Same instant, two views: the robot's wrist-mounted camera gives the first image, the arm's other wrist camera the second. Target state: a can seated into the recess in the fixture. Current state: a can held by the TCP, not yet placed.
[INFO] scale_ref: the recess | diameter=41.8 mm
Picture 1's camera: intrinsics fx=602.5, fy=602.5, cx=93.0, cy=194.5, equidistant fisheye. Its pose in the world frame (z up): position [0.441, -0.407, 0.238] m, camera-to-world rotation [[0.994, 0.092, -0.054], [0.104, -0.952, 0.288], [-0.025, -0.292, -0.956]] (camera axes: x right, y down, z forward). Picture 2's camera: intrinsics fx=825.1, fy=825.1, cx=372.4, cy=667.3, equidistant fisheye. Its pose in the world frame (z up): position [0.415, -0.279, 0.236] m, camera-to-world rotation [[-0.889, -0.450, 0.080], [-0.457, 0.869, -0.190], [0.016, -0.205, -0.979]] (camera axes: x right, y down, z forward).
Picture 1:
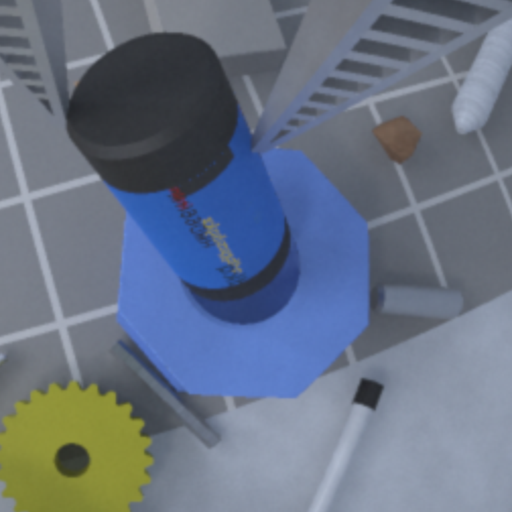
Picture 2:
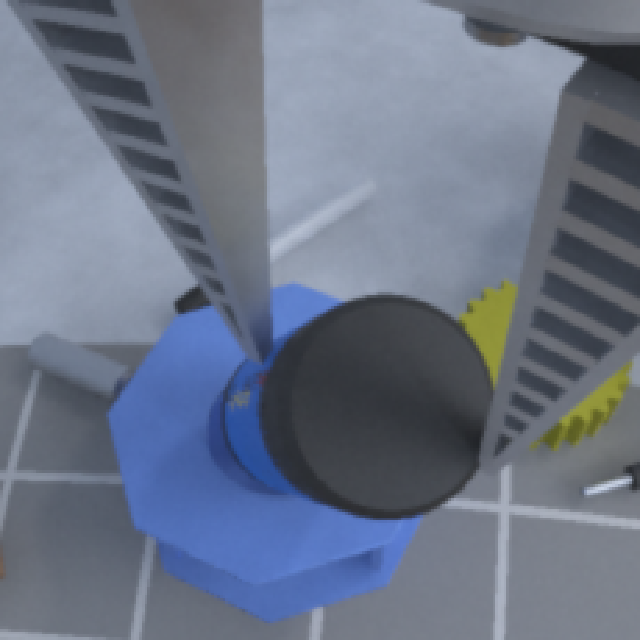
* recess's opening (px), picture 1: (243, 263)
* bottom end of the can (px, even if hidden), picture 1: (232, 248)
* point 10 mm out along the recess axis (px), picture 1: (250, 257)
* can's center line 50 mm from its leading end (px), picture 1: (178, 154)
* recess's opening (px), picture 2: (281, 423)
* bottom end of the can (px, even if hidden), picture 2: (295, 415)
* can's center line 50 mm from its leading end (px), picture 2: (350, 410)
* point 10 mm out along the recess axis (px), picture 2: (278, 405)
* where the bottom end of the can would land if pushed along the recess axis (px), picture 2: (299, 439)
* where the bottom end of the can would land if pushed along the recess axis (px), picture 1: (225, 256)
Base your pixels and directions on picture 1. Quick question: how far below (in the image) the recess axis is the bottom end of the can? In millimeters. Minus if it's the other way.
-2.6
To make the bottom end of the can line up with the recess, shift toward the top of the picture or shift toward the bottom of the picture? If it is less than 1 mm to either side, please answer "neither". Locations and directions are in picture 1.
down
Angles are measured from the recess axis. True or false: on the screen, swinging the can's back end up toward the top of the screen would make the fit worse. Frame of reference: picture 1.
True
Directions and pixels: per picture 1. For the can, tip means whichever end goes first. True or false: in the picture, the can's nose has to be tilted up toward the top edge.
True
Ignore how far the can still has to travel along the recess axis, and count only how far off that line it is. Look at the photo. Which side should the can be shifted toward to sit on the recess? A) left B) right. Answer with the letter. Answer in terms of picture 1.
B
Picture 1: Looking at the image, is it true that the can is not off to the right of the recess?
Yes
